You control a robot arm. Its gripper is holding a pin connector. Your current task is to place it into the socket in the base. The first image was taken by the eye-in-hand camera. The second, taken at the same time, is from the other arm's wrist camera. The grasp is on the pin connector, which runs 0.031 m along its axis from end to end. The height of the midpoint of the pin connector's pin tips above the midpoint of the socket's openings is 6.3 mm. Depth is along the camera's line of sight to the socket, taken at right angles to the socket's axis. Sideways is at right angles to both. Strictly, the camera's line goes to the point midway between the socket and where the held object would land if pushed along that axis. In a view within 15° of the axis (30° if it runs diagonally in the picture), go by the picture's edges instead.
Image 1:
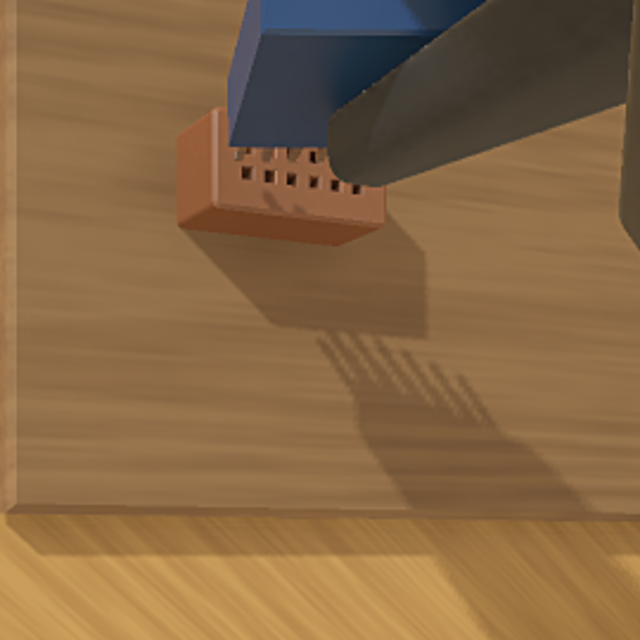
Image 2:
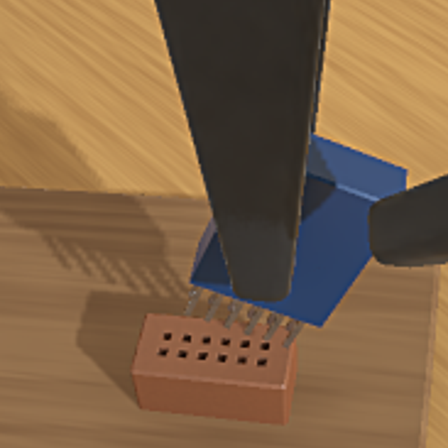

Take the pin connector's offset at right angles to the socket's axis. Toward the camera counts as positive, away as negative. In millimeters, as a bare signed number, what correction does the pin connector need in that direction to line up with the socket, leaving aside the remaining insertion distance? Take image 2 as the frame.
-0.9

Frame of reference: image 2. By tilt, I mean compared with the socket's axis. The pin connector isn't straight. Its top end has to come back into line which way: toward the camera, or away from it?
away

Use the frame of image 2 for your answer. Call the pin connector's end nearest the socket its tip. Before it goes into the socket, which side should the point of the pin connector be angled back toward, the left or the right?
It should be angled back toward the right.

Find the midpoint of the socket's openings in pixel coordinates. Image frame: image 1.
(304, 168)

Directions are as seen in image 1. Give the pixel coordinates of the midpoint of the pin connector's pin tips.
(305, 144)

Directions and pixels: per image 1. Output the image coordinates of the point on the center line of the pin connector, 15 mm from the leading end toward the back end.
(335, 81)

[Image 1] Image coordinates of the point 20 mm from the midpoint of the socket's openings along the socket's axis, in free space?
(426, 101)

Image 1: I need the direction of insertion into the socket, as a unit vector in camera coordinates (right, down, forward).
[-0.40, 0.00, 0.92]

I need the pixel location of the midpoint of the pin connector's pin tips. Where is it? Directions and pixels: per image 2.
(238, 320)

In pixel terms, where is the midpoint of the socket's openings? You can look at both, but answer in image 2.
(213, 348)

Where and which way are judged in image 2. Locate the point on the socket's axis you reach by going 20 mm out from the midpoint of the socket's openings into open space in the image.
(200, 243)

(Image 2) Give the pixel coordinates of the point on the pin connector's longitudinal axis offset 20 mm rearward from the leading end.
(296, 224)

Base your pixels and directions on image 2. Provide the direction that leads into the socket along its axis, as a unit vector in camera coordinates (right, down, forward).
[0.09, 0.54, 0.84]

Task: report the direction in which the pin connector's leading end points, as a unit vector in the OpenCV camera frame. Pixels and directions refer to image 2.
[-0.28, 0.45, 0.85]

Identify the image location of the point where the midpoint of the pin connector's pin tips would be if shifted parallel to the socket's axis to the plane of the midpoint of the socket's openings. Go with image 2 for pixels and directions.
(241, 351)

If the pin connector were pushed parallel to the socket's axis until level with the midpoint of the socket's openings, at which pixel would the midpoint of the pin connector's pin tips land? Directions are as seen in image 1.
(272, 163)

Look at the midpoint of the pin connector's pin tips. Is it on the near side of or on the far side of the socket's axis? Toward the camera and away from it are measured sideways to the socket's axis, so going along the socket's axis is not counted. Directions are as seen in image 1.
Near side
